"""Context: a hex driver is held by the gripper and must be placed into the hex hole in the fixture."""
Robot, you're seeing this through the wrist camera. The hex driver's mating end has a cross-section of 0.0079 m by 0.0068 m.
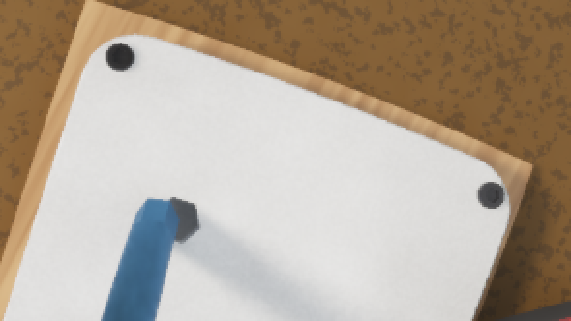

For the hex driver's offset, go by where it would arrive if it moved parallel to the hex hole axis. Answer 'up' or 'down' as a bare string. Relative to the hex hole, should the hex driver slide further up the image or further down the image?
down
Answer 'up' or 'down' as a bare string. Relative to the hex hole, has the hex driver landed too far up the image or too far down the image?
up
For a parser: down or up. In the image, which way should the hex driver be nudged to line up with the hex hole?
down
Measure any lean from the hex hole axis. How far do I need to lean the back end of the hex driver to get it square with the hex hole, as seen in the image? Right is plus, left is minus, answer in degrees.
7°
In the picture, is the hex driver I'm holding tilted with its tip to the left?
No
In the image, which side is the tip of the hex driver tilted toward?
Right
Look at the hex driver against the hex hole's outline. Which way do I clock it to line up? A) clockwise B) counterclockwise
A
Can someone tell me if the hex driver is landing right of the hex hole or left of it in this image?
It's landing left of it.
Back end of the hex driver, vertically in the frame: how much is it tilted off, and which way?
23°, down
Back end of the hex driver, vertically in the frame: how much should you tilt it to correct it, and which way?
23°, up
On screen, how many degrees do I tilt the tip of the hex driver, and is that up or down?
23°, down
